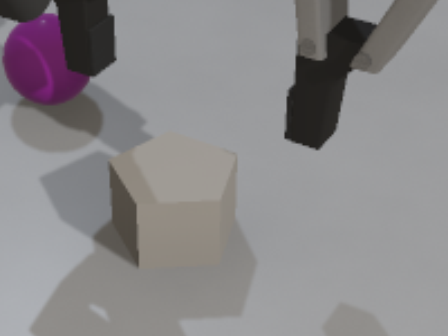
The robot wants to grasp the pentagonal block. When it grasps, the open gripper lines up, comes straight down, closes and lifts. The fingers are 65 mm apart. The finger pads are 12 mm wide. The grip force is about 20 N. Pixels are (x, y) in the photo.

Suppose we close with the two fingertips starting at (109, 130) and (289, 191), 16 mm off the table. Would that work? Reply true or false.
true
